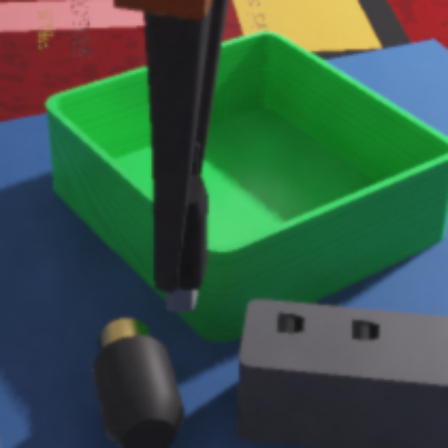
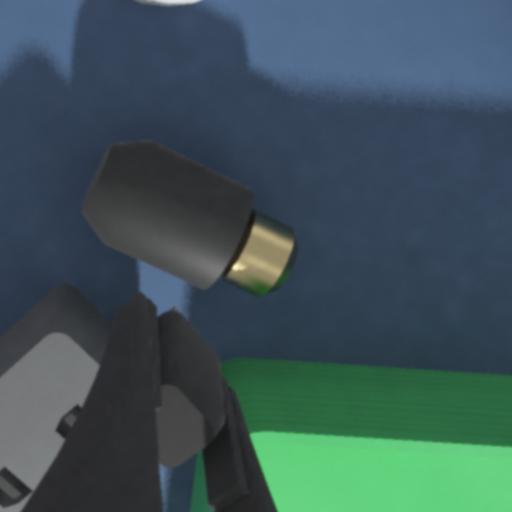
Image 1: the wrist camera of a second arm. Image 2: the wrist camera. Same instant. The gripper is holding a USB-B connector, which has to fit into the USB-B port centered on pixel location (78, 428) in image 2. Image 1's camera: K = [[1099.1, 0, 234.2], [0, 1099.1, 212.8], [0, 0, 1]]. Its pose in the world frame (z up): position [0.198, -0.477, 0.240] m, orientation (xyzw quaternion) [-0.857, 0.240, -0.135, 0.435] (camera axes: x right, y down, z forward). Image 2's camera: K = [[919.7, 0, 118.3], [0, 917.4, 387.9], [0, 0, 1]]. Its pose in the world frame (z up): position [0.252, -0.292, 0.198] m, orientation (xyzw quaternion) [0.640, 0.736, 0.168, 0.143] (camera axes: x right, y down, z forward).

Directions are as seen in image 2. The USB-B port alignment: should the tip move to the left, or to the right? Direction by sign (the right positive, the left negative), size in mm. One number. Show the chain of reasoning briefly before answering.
Tip at (173, 332), USB-B port at (78, 428)
Gap along the axis ≈ 8.6 mm
Pushed straight in, it lands at (171, 316)
Its miss has a component of 94.9 px to the right
Scale that way ≈ 4.96 px/mm
Offset = 94.9 / 4.96 = 19.1 mm
Answer: -19.1
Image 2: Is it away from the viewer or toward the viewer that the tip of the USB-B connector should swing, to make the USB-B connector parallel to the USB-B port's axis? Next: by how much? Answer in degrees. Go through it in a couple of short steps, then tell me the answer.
If it were straight, the USB-B connector would be seen about 22° from end-on
It's seen about 19° from end-on
Its tail end leans 22 - 19 = 3° toward the viewer, so its tip points away from the viewer
Answer: toward, 3 degrees
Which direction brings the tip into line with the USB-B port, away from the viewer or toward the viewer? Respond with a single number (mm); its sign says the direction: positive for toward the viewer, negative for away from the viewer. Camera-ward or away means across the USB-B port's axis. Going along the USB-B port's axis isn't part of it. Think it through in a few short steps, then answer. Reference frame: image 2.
Image 2: tip at (173, 332), USB-B port at (78, 428)
Image 1: tip at (182, 302), USB-B port at (290, 323)
Let g be the gap along the axis, d the offset away from image 2's camera, and s the offset to the right in image 2
s ≈ 19.1 mm
In image 2 it looks -19.2 mm out along the axis: 0.47 g + 0.88 d - 0.09 s = -19.2
In image 1 it looks 3.5 mm out along the axis: 0.75 g + 0.48 d + 0.46 s = 3.5
Solving: g = 8.6 mm, d = -24.5 mm
Answer: -24.5
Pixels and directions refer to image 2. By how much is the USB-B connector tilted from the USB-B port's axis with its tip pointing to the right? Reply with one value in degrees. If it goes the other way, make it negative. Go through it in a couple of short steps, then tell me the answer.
Tip at (173, 332)
30 mm back along its center line: (170, 395)
If it were straight, that would be at (184, 403)
The difference has a component of 13.9 px to the left
At about 6.34 px/mm, that's 13.9 / 6.34 = 2.2 mm
Its tail end leans asin(2.2 / 30) = 4° that way, so its tip points to the right
Answer: 4
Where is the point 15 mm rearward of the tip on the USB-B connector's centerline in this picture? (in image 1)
(182, 264)
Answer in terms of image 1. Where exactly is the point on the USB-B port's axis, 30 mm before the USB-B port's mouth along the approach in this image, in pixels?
(296, 240)
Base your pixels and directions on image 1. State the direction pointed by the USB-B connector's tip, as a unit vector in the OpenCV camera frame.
[-0.03, 0.76, 0.65]
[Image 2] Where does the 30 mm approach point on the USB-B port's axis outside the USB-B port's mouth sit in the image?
(72, 507)
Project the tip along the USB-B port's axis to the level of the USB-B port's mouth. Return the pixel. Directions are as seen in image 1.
(182, 325)
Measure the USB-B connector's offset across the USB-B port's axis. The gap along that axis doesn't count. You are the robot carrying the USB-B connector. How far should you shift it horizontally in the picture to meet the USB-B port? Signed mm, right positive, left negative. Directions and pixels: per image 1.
+31.0 mm
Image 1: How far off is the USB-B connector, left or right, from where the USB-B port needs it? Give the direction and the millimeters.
31.0 mm left
